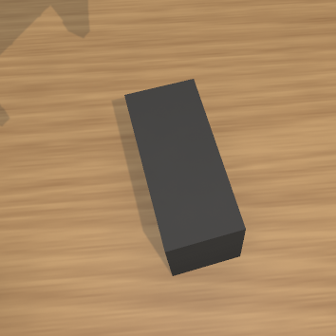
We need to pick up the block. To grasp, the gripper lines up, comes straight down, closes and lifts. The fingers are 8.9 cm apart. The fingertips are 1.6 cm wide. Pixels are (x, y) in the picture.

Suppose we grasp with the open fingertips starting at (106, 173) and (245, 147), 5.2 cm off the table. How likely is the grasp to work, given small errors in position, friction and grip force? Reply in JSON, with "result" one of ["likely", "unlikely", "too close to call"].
{"result": "likely"}
